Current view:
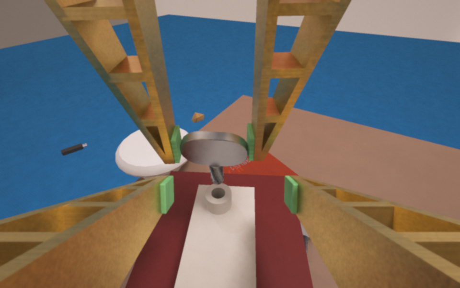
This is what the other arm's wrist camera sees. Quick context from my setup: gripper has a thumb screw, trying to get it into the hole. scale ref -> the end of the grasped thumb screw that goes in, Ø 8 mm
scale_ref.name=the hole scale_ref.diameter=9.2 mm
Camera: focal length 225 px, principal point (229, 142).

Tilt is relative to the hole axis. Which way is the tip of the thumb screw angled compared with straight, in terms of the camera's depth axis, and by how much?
Away from the camera, 17°

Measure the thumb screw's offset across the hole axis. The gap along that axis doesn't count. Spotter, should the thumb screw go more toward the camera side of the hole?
Yes

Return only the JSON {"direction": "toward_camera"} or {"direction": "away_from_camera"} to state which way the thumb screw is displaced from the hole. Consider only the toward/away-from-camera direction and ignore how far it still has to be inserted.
{"direction": "away_from_camera"}
